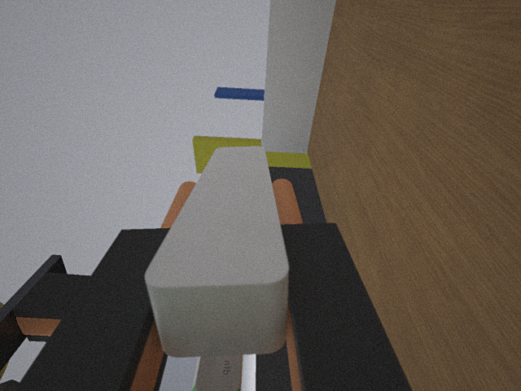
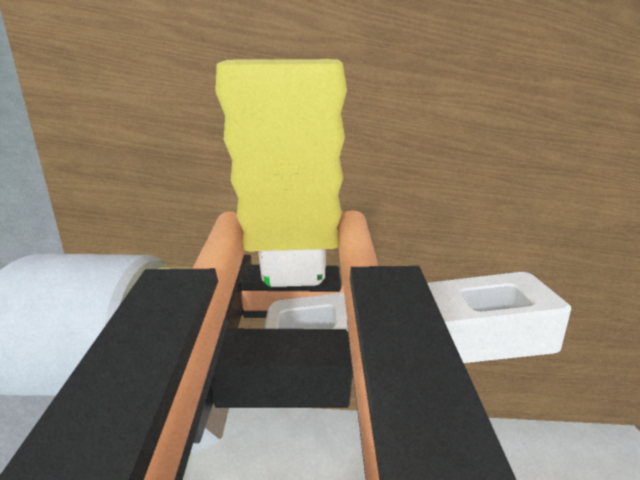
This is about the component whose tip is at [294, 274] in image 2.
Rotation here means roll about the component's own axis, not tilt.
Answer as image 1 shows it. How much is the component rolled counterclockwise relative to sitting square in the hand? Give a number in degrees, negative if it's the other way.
-2
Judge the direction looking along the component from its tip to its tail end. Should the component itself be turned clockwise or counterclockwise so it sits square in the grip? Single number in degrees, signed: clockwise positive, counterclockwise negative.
-2
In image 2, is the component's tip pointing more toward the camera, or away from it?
Away
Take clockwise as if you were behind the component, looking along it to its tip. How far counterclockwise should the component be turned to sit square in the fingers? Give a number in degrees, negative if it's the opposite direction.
-2
